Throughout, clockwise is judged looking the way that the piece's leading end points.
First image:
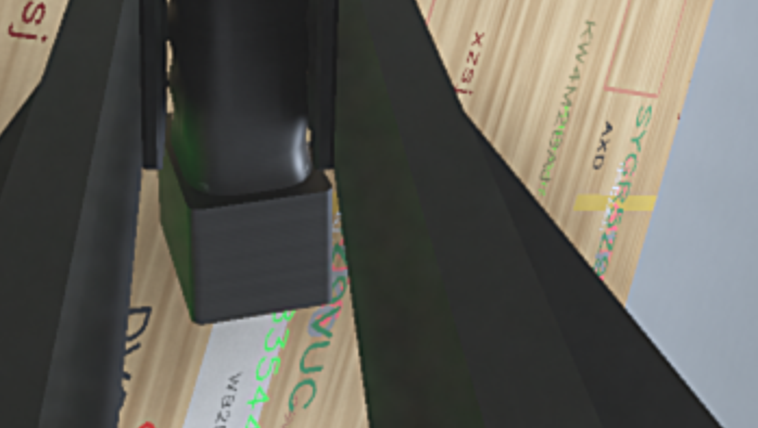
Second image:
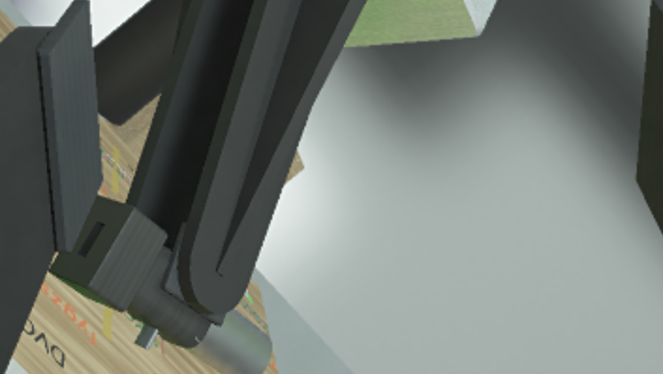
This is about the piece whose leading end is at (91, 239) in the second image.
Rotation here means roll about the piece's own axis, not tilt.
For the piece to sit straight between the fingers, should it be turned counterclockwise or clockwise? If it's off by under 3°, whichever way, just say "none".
Clockwise

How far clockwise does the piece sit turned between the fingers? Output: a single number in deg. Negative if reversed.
-12.6

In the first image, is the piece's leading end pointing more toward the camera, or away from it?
Away
